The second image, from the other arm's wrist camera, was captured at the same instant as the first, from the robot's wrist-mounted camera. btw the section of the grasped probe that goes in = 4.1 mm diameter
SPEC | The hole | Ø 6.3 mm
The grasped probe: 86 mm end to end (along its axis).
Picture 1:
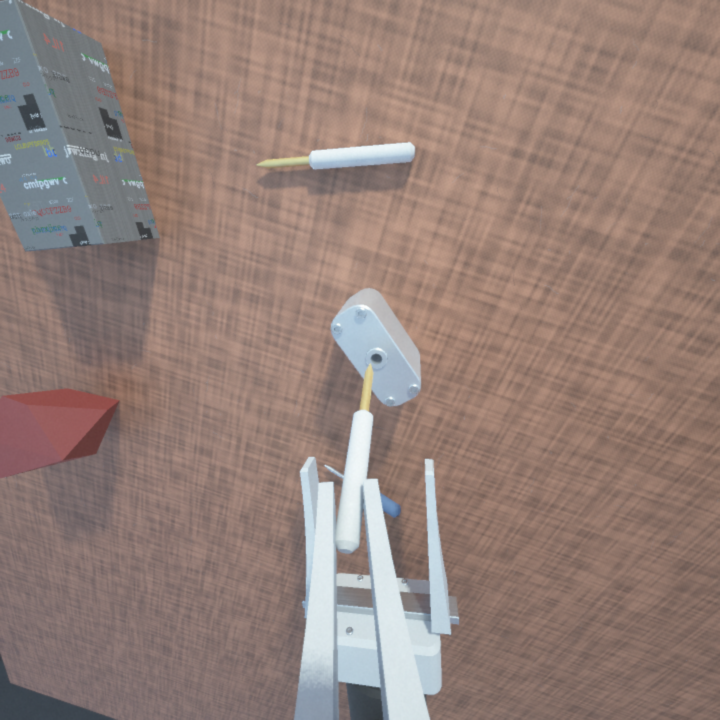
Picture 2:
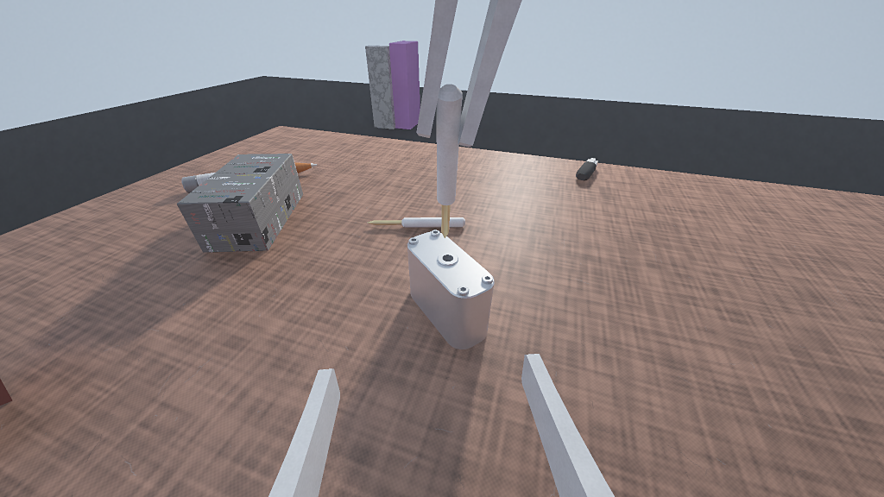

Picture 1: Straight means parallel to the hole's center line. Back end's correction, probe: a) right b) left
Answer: b
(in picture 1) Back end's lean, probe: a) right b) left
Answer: a
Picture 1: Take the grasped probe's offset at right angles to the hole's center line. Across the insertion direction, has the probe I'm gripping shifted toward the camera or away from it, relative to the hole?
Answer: It has shifted toward the camera.
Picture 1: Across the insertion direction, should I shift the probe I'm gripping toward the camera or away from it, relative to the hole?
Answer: I should shift it away from the camera.
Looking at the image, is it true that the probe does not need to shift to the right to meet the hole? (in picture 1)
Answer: No
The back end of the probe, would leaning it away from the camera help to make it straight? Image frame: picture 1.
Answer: No
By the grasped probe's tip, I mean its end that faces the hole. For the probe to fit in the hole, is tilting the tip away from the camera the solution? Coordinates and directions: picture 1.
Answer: Yes
